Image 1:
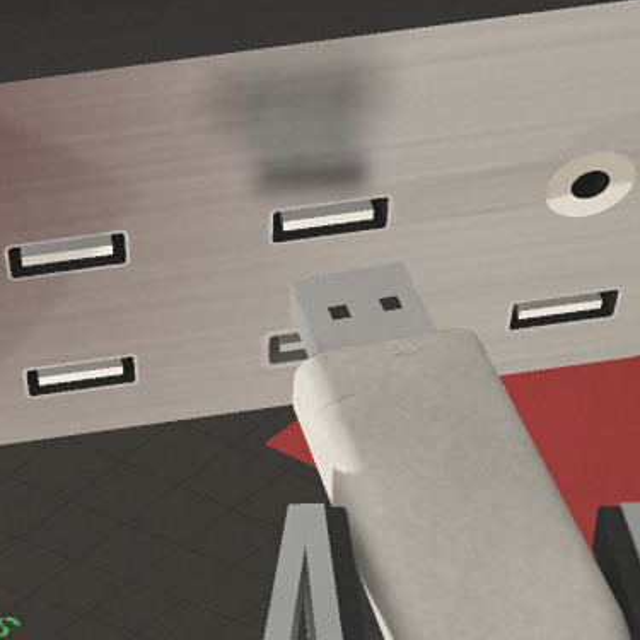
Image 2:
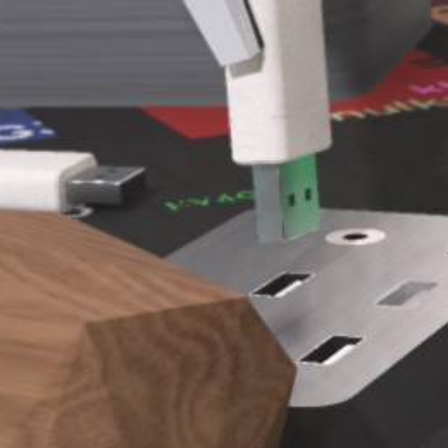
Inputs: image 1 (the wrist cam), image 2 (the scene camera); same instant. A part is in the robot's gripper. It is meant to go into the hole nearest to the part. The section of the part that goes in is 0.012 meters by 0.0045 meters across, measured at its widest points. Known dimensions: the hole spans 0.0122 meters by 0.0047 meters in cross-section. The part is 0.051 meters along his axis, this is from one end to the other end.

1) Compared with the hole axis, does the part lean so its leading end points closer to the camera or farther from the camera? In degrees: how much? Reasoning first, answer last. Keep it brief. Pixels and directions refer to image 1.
Leading end at [345, 285]
30 mm back along its center line: [449, 512]
If it were straight, that would be at [421, 531]
The difference has a component of 8.4 px closer to the camera
At about 5.91 px/mm, that's 8.4 / 5.91 = 1.4 mm
Its back end leans asin(1.4 / 30) = 3° that way, so its leading end points farther from the camera
Answer: Farther, 3°
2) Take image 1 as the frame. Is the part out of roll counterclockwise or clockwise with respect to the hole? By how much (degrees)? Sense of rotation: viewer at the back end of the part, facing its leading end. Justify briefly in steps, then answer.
Across its leading end, its midline runs from [289, 294] to [401, 275]
Matched to the hole, that would run from [289, 296] to [401, 273]
So it's rolled about 2° clockwise
Answer: Clockwise, 2°
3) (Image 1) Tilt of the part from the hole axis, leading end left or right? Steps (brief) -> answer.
Leading end at [345, 285]
30 mm back along its center line: [449, 512]
If it were straight, that would be at [421, 531]
The difference has a component of 32.9 px right
At about 11.26 px/mm, that's 32.9 / 11.26 = 2.9 mm
Its back end leans asin(2.9 / 30) = 6° that way, so its leading end points left
Answer: Left
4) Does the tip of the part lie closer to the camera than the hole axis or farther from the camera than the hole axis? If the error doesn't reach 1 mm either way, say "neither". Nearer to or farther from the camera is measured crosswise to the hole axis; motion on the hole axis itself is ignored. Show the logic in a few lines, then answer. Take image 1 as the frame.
Image 1: leading end at [345, 285], hole at [330, 219]
Image 2: leading end at [289, 235], hole at [282, 284]
Let g be the gap along the axis, d the offset away from image 1's camera, and s the offset to the right in image 1
s ≈ -0.5 mm
In image 1 it looks 6.8 mm out along the axis: 0.75 g + 0.67 d = 6.8
In image 2 it looks 1.5 mm across the axis (right is positive): 0.98 d + 0.21 s = 1.5
Solving: g = 7.6 mm, d = 1.6 mm
Answer: Farther
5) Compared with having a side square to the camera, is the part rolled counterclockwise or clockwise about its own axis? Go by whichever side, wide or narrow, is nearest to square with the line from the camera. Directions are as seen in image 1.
Clockwise
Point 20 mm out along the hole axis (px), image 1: [375, 367]
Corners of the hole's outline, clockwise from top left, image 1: [272, 212], [389, 196], [386, 227], [272, 243]
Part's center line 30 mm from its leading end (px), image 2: [273, 32]
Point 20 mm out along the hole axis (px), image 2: [275, 154]
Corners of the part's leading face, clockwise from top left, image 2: [257, 242], [294, 228], [321, 228], [284, 242]
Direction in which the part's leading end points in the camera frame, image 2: [0.09, 0.97, 0.24]
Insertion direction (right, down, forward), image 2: [0.07, 0.94, 0.34]
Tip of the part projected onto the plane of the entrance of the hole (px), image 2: [292, 285]
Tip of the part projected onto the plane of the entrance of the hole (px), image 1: [329, 230]
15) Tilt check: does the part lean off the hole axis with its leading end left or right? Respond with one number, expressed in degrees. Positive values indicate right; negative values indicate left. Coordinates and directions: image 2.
1
